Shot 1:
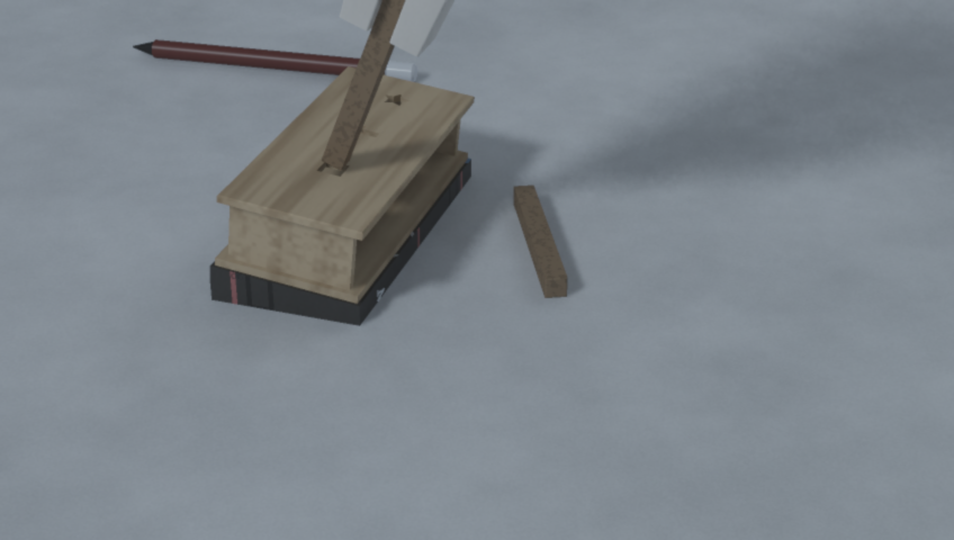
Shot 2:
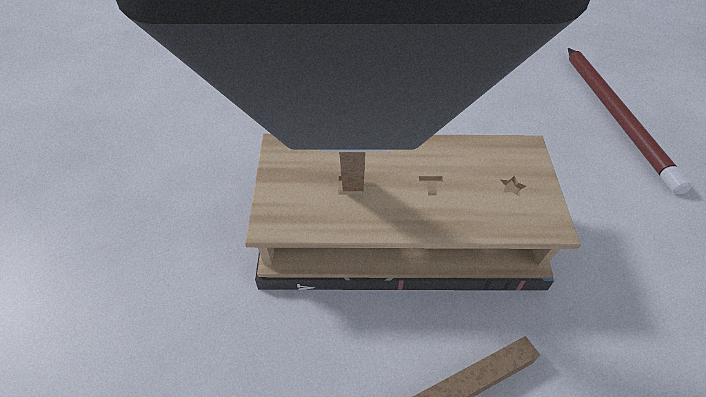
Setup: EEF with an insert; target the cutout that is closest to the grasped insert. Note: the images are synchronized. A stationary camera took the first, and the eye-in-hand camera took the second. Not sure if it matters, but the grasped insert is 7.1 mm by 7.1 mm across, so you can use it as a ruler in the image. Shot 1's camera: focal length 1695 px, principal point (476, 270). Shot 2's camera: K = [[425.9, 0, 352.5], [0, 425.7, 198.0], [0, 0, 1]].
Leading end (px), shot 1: (335, 161)
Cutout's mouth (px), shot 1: (333, 168)
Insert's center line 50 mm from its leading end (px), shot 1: (385, 31)
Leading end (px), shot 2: (353, 181)
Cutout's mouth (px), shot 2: (350, 185)
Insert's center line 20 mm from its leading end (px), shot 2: (352, 157)
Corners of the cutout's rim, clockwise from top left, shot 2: (338, 175), (361, 176), (362, 194), (338, 194)
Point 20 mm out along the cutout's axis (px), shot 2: (350, 146)
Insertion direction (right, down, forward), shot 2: [-0.01, 0.57, 0.82]
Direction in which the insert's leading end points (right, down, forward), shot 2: [0.01, 0.33, 0.94]
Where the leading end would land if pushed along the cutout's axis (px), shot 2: (353, 185)
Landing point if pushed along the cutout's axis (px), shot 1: (334, 167)
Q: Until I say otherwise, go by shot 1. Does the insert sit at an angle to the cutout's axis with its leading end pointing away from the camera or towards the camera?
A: Away
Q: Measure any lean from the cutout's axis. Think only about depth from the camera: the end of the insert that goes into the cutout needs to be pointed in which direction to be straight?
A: Toward the camera
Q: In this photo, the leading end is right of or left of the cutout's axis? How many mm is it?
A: Right, 0.4 mm
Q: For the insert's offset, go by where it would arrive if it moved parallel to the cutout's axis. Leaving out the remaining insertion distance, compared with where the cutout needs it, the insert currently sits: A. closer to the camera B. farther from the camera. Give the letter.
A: B
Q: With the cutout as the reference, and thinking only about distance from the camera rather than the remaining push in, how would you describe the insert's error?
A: Further from the camera than the target
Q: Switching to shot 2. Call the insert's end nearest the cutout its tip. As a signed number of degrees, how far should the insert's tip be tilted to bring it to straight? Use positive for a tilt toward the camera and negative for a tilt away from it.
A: +16°
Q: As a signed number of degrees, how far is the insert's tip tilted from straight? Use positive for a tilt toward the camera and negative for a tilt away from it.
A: -16°
